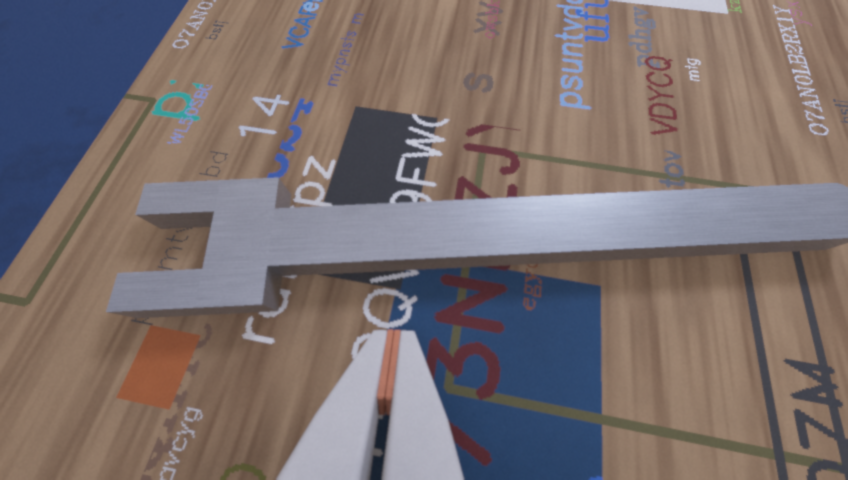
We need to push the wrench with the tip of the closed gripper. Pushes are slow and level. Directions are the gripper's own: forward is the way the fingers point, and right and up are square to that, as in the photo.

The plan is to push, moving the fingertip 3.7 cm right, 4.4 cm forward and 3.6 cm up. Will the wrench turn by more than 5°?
No.

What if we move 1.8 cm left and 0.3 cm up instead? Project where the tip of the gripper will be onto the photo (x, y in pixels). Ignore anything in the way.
(335, 329)

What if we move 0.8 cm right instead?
(420, 337)
